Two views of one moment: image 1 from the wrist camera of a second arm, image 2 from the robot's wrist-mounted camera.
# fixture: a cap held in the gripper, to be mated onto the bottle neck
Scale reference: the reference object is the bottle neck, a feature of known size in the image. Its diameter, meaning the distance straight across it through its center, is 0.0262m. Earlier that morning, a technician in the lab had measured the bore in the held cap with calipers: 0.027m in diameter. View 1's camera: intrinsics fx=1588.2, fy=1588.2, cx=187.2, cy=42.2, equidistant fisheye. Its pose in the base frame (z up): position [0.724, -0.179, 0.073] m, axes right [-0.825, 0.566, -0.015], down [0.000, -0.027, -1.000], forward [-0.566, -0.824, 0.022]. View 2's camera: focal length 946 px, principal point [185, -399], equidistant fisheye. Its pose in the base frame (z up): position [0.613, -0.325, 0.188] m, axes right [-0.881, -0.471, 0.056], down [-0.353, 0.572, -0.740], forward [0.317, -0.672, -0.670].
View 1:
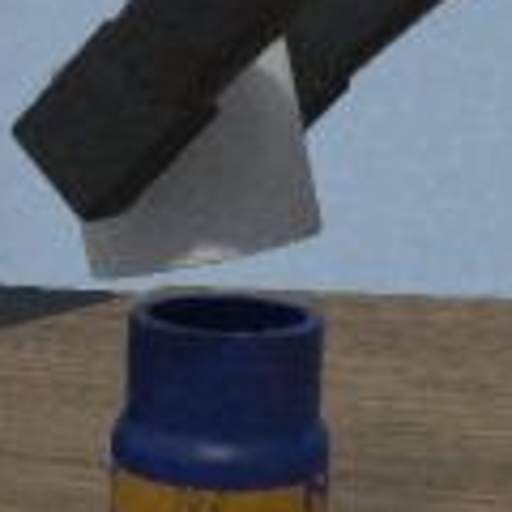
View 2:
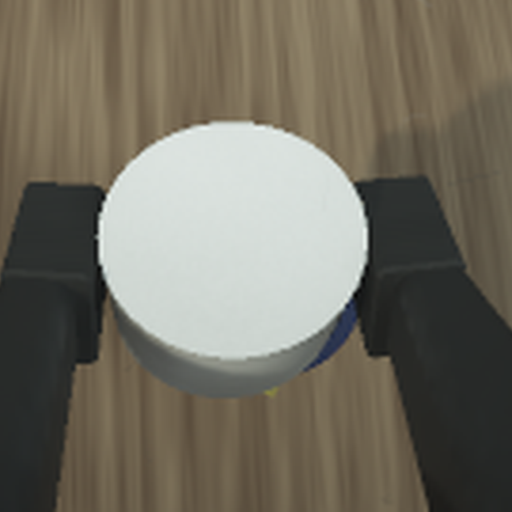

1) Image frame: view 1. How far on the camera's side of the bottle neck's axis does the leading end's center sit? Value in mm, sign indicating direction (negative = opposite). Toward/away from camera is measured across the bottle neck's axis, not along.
7
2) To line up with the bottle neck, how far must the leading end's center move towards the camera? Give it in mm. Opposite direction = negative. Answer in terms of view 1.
-7
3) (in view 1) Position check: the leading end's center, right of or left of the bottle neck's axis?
left
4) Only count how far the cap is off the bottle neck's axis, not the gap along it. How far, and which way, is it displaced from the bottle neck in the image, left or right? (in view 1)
3 mm left
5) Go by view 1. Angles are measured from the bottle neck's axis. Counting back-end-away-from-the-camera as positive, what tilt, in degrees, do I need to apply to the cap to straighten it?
-6 degrees
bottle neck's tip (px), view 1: [226, 313]
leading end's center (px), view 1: [207, 254]
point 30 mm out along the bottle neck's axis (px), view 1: [236, 87]
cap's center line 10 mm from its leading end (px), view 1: [191, 177]
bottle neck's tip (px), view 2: [272, 295]
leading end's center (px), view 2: [225, 297]
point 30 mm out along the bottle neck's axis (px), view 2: [297, 289]
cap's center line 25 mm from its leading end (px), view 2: [232, 240]
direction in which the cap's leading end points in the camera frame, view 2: [0.00, 0.85, 0.53]
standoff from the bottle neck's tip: 9 mm
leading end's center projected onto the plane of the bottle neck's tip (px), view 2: [222, 299]
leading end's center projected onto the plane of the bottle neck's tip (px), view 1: [204, 324]
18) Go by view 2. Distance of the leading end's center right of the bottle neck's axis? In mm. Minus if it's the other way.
-7
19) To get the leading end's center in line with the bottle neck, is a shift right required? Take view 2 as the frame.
yes
